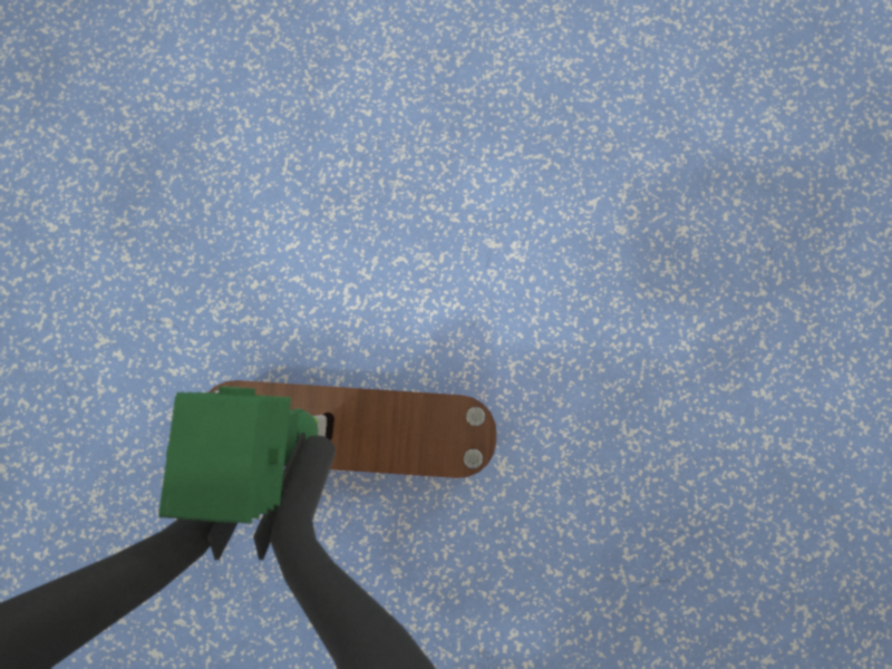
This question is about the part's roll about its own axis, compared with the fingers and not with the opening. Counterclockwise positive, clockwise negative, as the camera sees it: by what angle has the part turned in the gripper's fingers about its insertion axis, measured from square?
-3.7°

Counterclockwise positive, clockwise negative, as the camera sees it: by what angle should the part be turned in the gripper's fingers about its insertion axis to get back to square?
3.7°

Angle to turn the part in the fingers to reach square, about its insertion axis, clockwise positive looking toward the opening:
-3.7°
